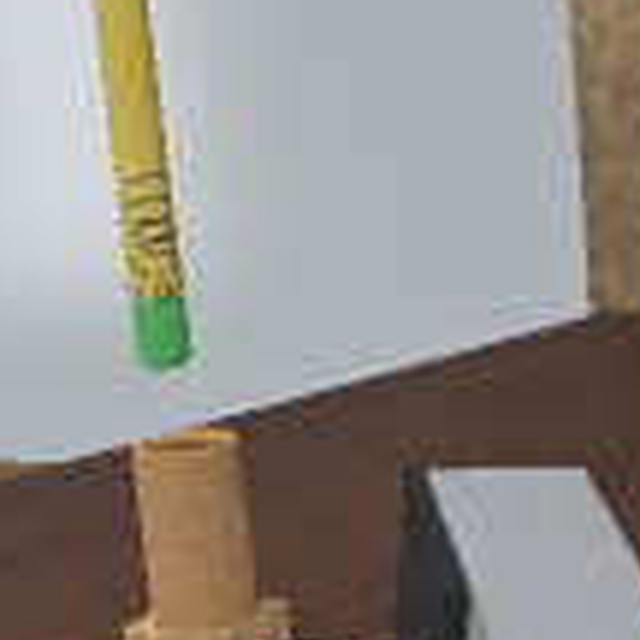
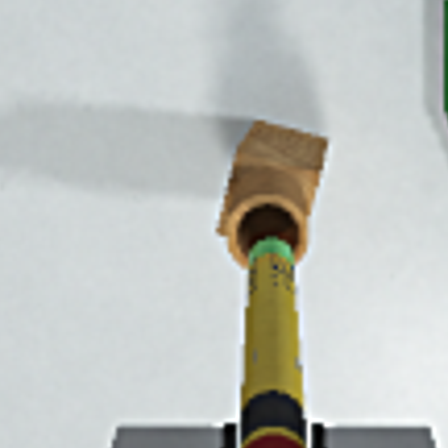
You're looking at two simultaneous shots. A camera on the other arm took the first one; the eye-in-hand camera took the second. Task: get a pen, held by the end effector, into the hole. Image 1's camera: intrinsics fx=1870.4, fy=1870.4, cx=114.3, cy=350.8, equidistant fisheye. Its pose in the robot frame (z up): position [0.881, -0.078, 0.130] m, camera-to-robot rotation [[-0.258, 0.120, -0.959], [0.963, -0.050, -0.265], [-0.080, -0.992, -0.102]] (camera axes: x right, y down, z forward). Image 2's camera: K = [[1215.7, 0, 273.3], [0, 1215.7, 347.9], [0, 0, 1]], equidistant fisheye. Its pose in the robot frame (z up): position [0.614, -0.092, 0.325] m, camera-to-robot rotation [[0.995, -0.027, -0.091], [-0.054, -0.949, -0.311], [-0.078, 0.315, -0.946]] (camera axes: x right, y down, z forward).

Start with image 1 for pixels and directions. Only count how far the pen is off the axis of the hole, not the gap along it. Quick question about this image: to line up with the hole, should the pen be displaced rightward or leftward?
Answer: It should be displaced rightward.

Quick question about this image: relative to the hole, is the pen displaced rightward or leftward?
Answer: It's displaced leftward.

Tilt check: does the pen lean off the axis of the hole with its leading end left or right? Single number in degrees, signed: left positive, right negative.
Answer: 0
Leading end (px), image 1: (165, 365)
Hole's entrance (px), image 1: (184, 442)
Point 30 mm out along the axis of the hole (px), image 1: (162, 259)
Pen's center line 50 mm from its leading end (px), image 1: (126, 54)
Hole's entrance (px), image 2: (267, 235)
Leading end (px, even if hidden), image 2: (270, 259)
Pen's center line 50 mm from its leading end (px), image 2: (271, 344)
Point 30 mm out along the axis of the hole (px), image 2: (266, 276)
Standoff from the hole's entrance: 13.0 mm
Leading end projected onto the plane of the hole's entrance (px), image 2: (271, 242)
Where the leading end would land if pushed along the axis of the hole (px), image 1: (175, 444)
